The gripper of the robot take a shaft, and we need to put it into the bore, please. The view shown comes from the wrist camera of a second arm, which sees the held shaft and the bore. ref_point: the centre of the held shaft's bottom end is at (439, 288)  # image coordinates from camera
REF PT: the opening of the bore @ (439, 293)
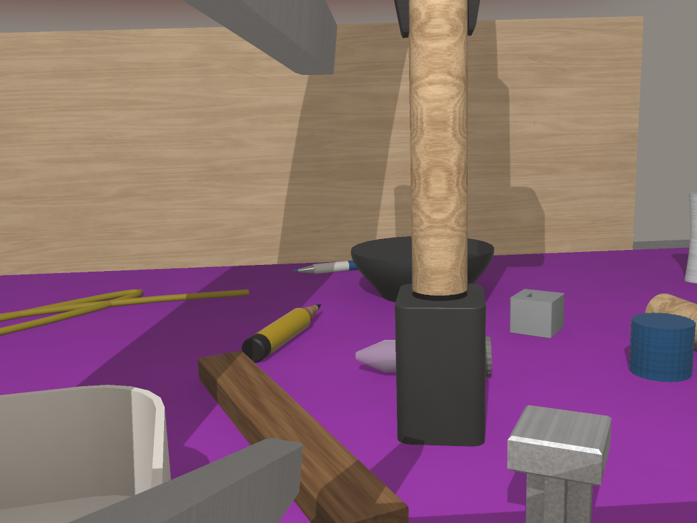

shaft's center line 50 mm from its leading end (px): (438, 159)
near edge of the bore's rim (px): (439, 301)
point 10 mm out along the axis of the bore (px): (439, 268)
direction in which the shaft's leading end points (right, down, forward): [0.03, 0.98, 0.20]
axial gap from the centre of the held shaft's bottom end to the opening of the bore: 2 mm
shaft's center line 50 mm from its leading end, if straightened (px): (438, 159)
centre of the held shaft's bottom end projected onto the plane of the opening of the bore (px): (439, 294)
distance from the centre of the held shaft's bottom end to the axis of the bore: 0 mm
